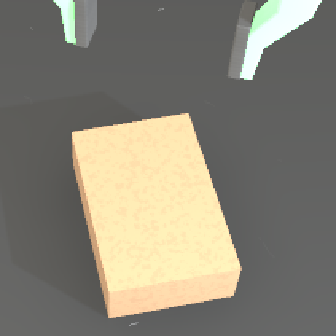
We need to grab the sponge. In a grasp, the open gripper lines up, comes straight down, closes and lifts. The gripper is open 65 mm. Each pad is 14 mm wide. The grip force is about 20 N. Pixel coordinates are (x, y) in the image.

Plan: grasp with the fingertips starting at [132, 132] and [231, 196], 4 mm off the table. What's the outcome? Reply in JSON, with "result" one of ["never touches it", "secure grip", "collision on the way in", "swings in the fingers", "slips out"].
{"result": "slips out"}
